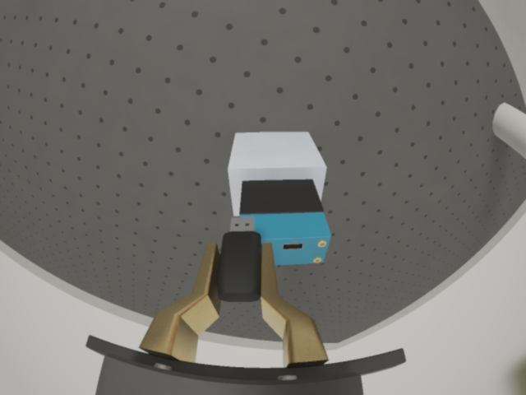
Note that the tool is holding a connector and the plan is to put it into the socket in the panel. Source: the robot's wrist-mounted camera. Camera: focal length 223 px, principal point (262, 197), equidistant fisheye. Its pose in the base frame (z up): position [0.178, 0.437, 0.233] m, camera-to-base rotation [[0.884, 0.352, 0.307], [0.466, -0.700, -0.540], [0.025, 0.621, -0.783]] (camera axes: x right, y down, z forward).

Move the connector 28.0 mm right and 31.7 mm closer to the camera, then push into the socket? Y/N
No. That move goes the wrong way. Move the connector 28.0 mm right and 31.7 mm farther from the camera. Then guide it straight in.
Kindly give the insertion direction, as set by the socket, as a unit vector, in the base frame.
[0.00, 0.00, -1.00]
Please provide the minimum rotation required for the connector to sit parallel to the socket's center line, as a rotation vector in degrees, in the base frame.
[0, 0, 0]
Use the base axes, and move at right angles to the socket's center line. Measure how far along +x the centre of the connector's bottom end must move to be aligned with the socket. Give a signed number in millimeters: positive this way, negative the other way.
+40.4
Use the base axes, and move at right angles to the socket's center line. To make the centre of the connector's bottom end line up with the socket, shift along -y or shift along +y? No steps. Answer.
-y
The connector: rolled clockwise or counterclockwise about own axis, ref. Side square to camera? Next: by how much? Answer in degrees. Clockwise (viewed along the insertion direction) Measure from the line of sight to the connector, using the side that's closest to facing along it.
8° counterclockwise
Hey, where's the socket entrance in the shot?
(292, 246)
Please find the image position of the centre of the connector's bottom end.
(242, 220)
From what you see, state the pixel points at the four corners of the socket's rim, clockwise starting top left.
(283, 244), (302, 243), (302, 248), (283, 249)
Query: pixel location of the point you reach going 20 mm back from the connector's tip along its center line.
(241, 249)
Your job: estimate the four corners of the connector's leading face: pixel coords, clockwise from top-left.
(231, 217), (254, 216), (254, 222), (232, 223)
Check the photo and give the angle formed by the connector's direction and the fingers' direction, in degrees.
2
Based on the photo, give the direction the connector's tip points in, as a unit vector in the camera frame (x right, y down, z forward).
[-0.02, -0.62, 0.78]
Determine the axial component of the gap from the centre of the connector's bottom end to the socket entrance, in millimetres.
5.3
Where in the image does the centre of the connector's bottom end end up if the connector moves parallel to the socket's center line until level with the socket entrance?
(243, 213)
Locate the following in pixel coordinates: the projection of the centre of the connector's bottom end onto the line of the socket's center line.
(293, 252)
